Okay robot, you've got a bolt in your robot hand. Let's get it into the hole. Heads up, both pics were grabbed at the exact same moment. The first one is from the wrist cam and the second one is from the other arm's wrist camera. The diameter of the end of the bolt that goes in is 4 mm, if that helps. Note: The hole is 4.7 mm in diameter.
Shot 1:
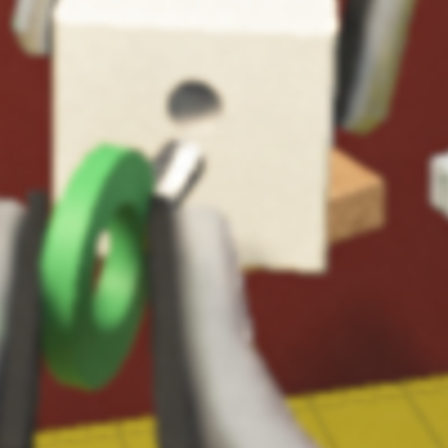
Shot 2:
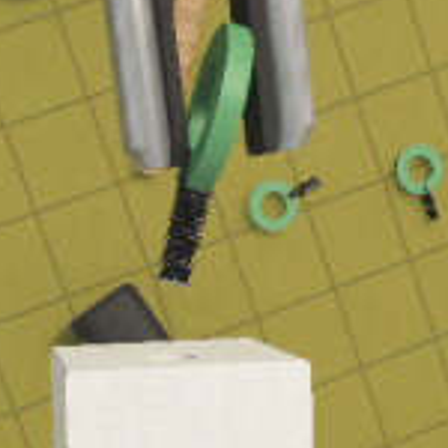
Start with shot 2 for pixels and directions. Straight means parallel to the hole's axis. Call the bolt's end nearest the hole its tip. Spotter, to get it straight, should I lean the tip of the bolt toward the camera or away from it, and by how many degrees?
Away from the camera, 4°
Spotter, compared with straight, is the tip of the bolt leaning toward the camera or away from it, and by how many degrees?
Toward the camera, 4°
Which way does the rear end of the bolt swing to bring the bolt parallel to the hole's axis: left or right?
left
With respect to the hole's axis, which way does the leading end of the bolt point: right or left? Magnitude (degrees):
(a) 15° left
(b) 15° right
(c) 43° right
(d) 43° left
a
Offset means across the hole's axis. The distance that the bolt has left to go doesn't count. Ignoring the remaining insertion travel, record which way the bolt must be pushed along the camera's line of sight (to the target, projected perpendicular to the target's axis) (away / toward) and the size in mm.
Toward, 1.8 mm
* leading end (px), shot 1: (183, 161)
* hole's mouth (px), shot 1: (194, 106)
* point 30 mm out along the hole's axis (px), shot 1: (168, 289)
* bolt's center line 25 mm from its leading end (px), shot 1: (54, 320)
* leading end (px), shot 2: (172, 284)
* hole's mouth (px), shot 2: (172, 357)
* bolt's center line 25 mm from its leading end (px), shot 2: (232, 28)
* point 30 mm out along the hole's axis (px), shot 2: (164, 36)
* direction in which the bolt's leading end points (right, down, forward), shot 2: [-0.23, 0.97, 0.07]
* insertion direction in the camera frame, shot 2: [0.03, 0.99, 0.13]
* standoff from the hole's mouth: 6.9 mm
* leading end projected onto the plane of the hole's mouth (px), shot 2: (174, 354)
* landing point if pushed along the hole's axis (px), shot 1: (188, 125)
